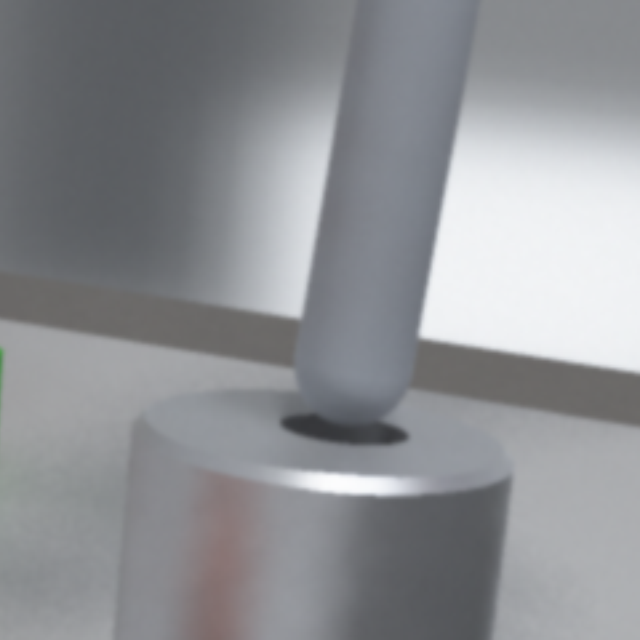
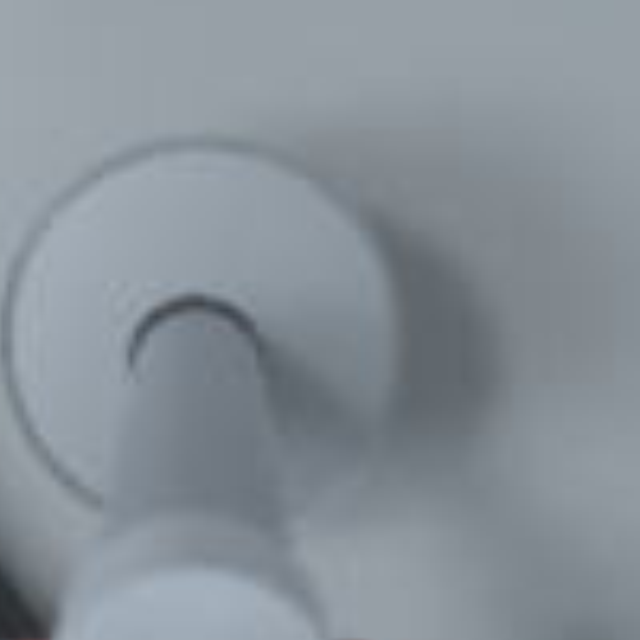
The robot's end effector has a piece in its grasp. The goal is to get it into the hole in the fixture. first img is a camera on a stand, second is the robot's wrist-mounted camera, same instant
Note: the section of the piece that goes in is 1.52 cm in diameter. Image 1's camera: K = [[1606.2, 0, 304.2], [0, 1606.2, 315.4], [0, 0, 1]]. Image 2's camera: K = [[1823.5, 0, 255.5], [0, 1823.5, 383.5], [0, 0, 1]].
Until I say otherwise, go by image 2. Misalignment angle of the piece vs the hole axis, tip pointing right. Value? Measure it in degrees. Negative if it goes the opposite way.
1
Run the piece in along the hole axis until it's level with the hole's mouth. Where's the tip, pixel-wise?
[196, 362]
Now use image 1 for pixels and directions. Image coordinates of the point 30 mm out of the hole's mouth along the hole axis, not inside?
[369, 197]
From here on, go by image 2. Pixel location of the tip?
[196, 362]
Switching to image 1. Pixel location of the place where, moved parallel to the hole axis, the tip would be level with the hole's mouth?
[342, 429]
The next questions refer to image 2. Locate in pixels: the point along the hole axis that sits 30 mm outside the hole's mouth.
[202, 400]
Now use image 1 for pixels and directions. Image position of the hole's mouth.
[344, 429]
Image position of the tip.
[342, 423]
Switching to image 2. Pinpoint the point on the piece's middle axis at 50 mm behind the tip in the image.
[195, 465]
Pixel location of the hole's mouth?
[196, 364]
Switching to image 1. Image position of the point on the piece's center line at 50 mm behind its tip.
[412, 34]
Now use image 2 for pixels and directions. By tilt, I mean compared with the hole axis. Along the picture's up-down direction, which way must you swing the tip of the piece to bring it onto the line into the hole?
Downward
